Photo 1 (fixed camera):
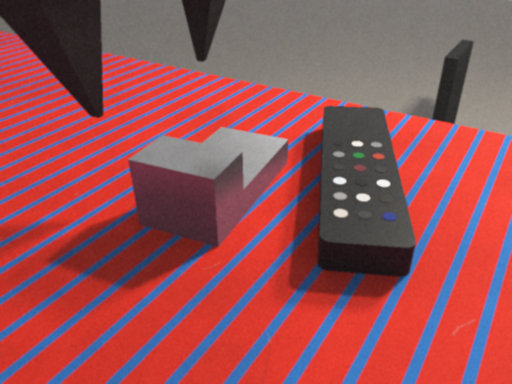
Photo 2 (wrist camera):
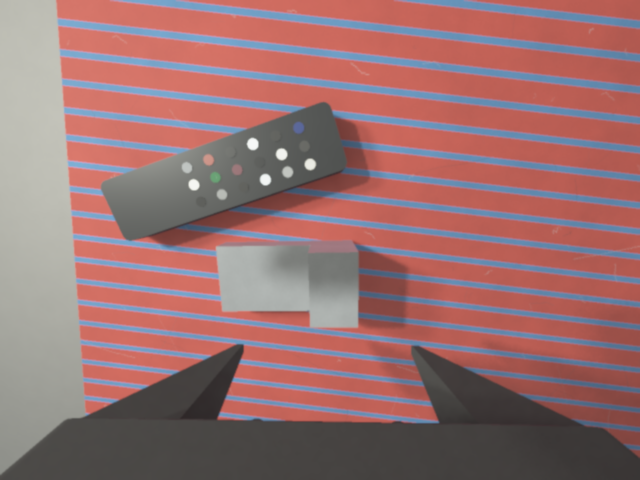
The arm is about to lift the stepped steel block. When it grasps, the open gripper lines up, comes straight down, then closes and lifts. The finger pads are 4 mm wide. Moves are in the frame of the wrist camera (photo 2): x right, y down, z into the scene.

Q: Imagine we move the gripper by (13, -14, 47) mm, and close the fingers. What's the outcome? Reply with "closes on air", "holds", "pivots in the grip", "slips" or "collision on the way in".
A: holds

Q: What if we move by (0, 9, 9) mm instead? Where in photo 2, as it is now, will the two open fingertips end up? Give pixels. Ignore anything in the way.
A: (249, 355) and (404, 357)

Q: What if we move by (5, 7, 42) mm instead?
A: (271, 329) and (394, 330)

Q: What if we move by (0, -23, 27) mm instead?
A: (257, 291) and (394, 291)

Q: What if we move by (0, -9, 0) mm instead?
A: (243, 329) and (410, 330)
